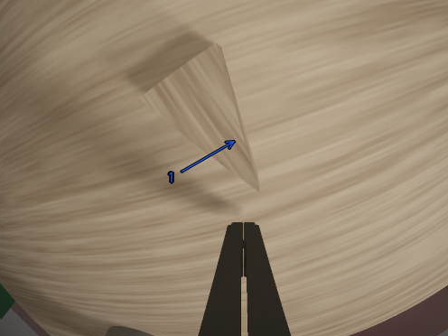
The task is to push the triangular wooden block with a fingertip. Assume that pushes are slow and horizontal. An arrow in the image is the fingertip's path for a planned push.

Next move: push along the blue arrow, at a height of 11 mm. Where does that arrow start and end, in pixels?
From (181, 171) to (233, 141)

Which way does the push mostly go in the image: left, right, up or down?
right

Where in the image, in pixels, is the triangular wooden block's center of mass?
(208, 109)

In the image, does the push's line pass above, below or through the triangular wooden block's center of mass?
Below it

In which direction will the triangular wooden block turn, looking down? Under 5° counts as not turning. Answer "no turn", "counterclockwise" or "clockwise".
counterclockwise
